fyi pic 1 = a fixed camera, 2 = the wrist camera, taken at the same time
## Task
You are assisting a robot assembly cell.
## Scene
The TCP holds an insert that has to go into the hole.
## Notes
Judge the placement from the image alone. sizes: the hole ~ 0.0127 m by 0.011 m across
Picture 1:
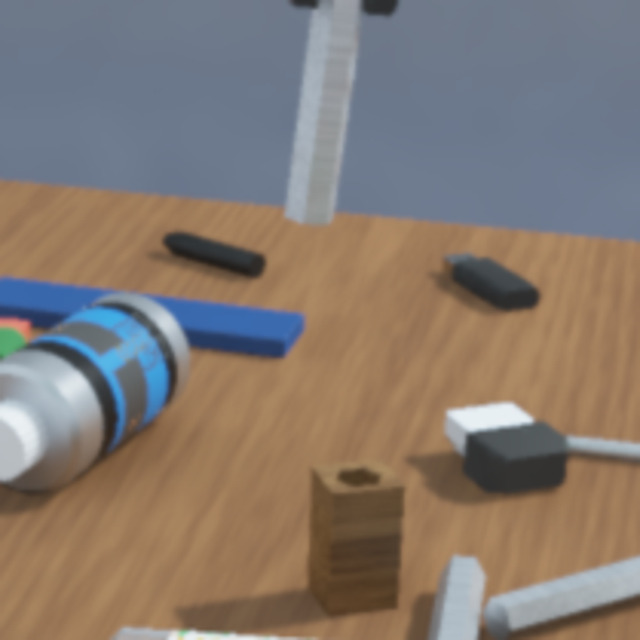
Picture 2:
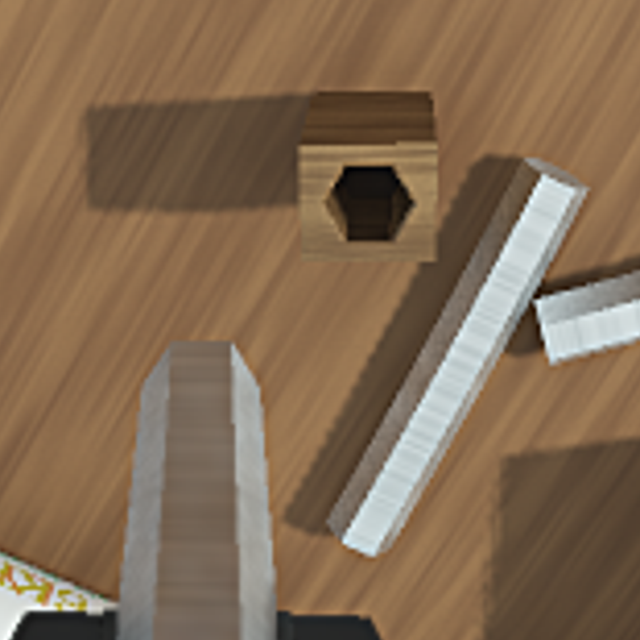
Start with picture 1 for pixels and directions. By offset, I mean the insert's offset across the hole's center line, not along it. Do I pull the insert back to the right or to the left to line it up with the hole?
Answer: right

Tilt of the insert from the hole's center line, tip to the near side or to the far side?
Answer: near side

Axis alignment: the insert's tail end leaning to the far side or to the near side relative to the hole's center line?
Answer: far side

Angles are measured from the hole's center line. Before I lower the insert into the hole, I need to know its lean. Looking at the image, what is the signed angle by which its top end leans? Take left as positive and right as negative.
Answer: -6°

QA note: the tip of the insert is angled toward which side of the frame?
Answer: Left

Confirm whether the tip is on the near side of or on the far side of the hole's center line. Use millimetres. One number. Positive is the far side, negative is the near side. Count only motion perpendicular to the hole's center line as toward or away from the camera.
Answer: -5.3

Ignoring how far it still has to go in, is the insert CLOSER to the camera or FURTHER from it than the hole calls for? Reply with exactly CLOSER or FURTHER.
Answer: CLOSER
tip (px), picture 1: [308, 218]
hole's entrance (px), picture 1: [358, 476]
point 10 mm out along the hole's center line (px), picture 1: [359, 439]
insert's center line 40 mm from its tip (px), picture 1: [332, 45]
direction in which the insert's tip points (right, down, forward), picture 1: [-0.16, 0.87, 0.46]
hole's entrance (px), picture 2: [368, 204]
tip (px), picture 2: [201, 387]
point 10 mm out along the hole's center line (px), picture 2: [367, 224]
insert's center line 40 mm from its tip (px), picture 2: [197, 576]
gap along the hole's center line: 67.6 mm
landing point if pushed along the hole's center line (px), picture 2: [257, 204]
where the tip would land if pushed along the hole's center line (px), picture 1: [300, 482]

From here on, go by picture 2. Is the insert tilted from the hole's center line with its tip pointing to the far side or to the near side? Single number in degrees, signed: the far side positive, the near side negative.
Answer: 1
